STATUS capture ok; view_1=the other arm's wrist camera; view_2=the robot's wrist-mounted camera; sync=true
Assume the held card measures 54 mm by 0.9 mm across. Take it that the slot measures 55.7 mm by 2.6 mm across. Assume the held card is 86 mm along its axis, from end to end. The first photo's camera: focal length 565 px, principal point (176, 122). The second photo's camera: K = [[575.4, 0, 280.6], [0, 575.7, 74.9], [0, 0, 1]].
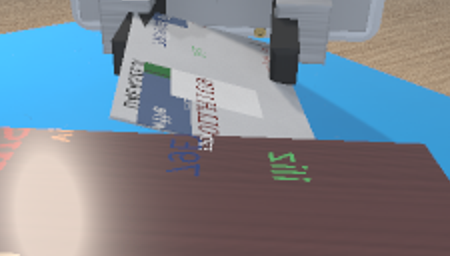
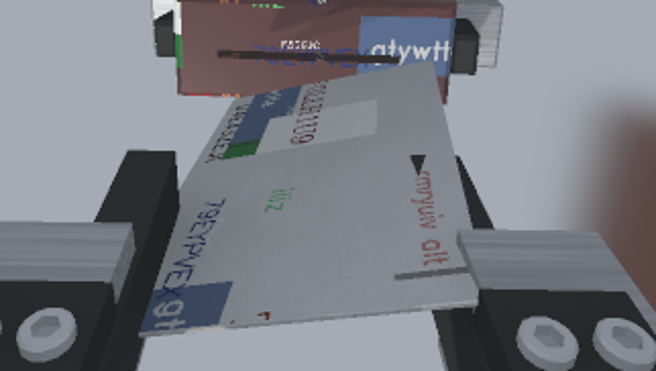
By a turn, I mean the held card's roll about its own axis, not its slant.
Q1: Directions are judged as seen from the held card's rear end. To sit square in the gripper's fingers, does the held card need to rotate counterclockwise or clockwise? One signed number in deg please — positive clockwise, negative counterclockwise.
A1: 16

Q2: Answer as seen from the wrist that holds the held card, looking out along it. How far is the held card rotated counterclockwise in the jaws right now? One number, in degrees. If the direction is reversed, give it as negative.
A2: 16

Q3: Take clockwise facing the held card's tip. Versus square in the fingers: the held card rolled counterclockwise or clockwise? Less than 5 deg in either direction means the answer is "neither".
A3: Clockwise

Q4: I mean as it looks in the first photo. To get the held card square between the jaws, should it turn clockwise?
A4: No
